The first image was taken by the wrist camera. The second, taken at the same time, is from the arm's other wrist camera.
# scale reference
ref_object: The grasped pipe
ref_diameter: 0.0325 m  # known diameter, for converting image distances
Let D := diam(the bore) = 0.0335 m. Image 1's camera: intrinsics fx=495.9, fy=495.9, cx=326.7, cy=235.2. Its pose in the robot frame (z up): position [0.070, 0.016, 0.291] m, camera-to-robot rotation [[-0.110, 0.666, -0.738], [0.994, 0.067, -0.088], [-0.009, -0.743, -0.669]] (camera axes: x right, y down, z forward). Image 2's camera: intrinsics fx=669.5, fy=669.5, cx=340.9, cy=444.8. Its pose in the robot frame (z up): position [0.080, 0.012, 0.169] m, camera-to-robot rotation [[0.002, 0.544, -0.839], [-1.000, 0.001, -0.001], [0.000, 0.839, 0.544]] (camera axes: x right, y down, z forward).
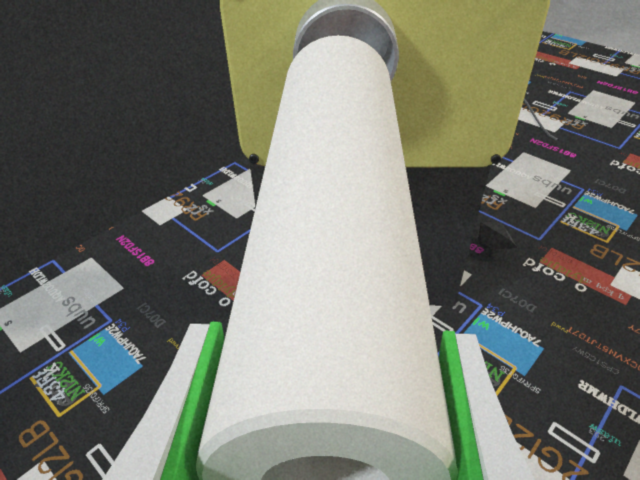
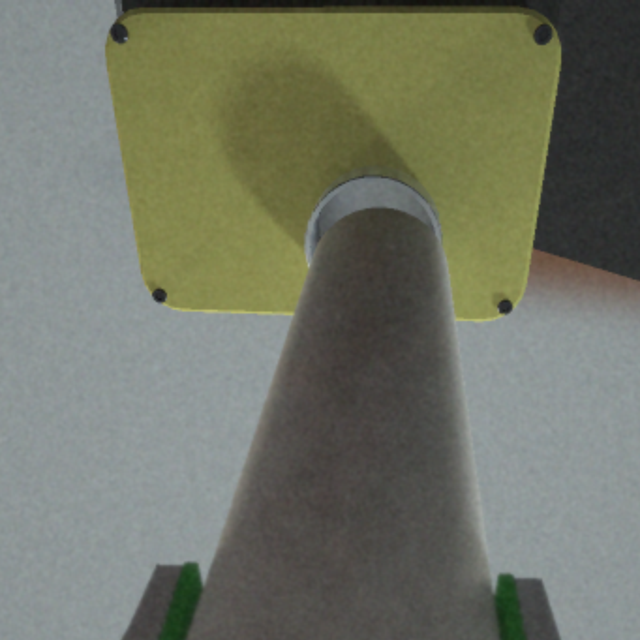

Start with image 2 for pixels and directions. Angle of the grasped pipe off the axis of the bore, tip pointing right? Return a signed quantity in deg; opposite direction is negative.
-1
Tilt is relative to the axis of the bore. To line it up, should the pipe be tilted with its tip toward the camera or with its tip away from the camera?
Tilt it 2° with its tip away from the camera.
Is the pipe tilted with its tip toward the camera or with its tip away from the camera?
It's tilted 2° with its tip toward the camera.
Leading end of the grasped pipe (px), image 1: (337, 89)
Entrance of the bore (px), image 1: (345, 60)
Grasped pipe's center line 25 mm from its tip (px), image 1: (336, 127)
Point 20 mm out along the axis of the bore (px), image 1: (346, 86)
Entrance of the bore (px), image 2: (372, 248)
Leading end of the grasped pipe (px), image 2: (378, 277)
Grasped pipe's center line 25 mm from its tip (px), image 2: (374, 322)
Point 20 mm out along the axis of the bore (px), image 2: (368, 273)
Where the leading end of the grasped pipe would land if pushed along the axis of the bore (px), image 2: (382, 249)
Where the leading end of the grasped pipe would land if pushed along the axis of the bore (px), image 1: (338, 59)
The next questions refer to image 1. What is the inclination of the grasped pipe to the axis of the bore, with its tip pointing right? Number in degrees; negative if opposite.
1
